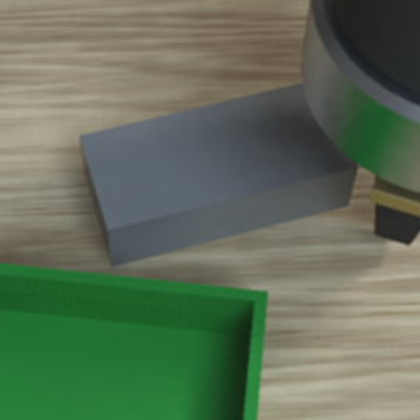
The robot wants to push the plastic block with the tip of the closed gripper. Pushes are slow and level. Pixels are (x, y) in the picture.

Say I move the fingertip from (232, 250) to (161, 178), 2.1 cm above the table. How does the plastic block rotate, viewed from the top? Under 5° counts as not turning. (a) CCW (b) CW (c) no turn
b
